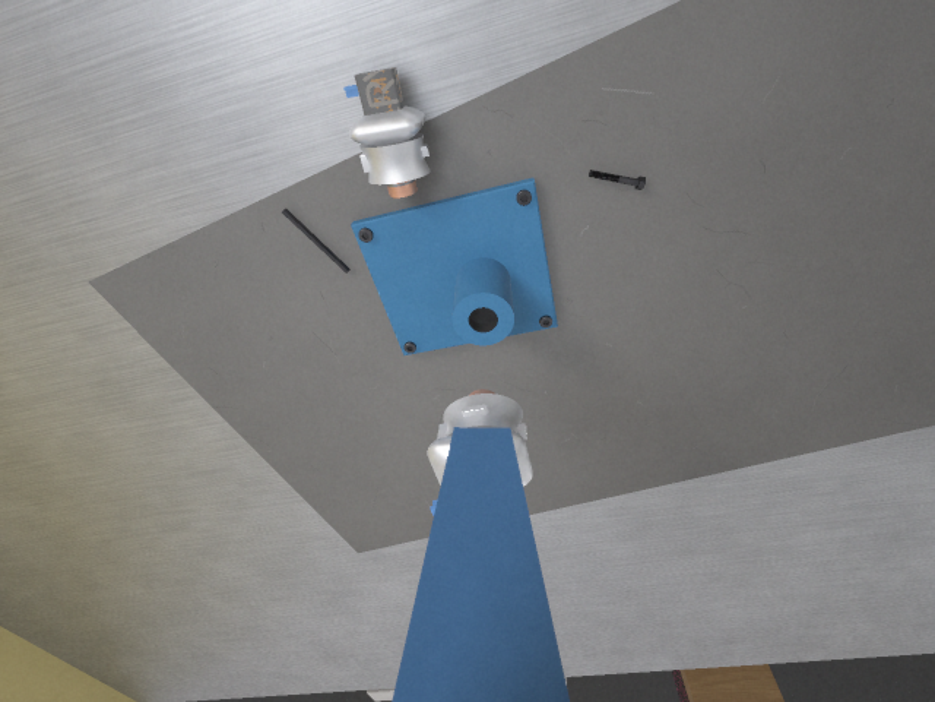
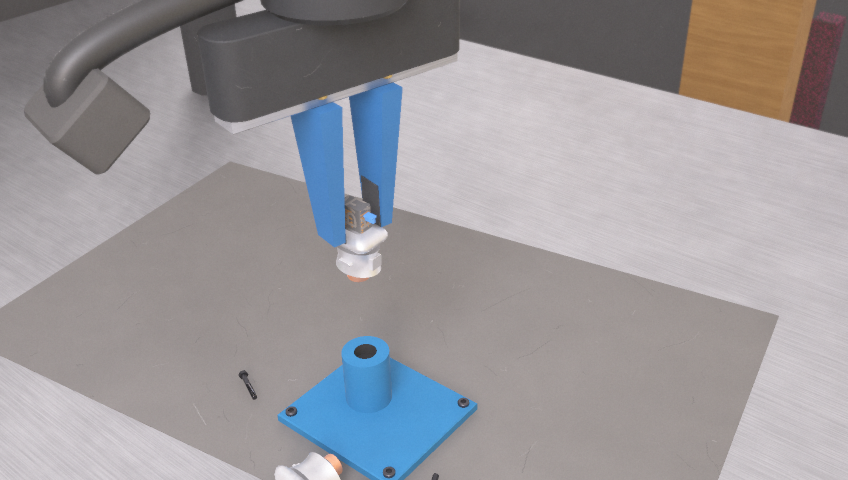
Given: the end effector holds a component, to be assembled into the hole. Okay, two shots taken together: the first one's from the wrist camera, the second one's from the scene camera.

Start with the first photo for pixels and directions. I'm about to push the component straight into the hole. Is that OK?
Yes. It's lined up and straight, so slide it straight in.
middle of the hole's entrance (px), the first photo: (483, 320)
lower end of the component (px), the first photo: (483, 402)
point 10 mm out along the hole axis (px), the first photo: (483, 333)
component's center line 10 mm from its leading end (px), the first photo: (482, 424)
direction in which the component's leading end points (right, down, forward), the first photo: [0.06, -0.58, 0.81]
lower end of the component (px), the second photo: (359, 275)
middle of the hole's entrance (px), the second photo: (365, 351)
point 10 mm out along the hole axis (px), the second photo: (364, 336)
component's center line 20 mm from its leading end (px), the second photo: (357, 243)
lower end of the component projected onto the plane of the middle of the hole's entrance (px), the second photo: (365, 351)
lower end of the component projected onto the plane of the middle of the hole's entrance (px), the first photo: (483, 320)
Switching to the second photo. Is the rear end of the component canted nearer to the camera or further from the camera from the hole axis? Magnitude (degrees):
2° nearer
